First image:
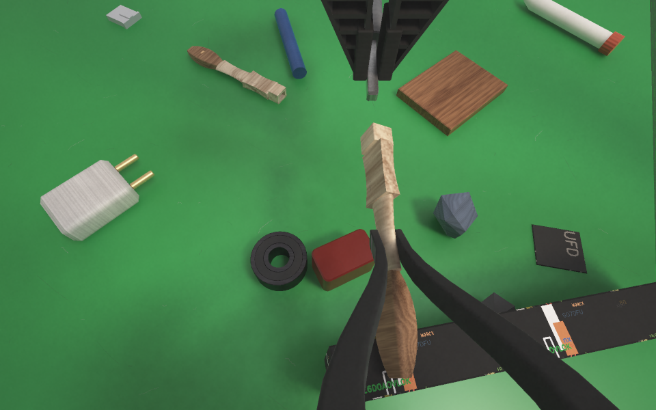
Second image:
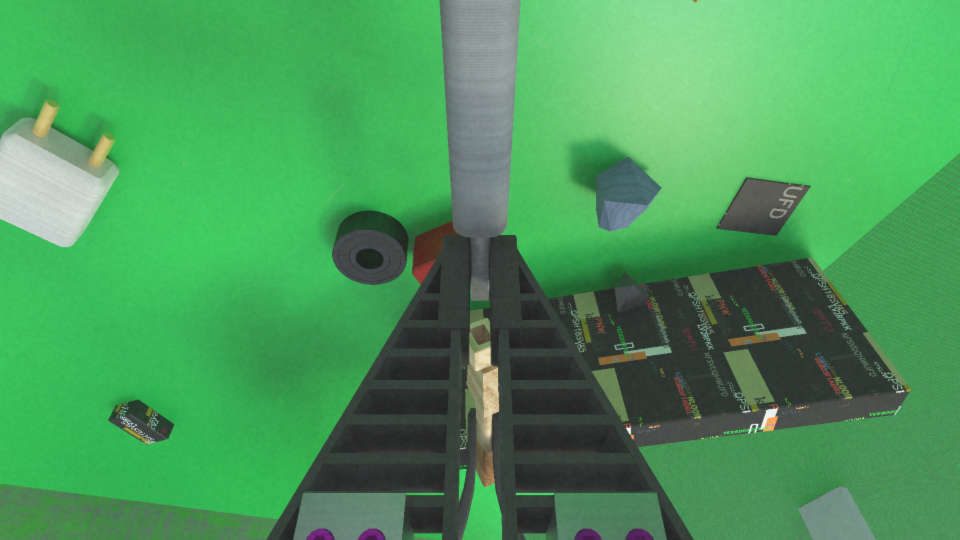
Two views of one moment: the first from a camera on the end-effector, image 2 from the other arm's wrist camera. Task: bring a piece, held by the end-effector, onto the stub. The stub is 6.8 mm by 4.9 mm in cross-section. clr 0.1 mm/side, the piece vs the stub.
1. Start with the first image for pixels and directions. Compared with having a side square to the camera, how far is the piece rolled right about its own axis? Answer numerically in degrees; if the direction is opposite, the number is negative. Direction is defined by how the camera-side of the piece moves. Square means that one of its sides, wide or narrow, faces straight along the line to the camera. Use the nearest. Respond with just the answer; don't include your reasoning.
+35.3
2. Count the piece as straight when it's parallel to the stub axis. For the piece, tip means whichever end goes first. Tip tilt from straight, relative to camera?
9.2° away from the camera.
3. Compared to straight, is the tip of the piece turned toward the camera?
No
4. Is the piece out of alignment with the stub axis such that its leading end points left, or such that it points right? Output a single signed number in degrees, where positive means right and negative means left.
-2.5
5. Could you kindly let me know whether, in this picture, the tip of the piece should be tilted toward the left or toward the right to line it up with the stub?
The tip should be tilted toward the right.
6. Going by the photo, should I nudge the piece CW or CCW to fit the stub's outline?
Nudge it 24.9° CCW.
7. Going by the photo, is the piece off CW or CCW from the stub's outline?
It's off 24.9° CW.
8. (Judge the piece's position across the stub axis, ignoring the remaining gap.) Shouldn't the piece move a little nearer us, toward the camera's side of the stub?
No
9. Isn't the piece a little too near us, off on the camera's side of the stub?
Yes
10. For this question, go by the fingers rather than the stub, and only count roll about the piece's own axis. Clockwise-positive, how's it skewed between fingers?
+24.9°
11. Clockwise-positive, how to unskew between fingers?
-24.9°
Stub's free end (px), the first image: (372, 98)
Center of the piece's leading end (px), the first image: (375, 132)
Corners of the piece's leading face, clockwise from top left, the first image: (372, 121), (392, 127), (377, 142), (359, 137)
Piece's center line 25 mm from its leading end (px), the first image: (380, 181)
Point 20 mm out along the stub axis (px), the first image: (374, 136)
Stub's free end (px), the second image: (479, 292)
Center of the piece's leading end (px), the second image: (481, 334)
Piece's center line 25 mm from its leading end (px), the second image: (482, 382)
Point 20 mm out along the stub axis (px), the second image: (479, 329)
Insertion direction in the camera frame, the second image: [0.00, -0.61, -0.80]
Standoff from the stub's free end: 19.3 mm
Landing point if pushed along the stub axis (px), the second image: (481, 299)
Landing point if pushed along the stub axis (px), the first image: (373, 95)
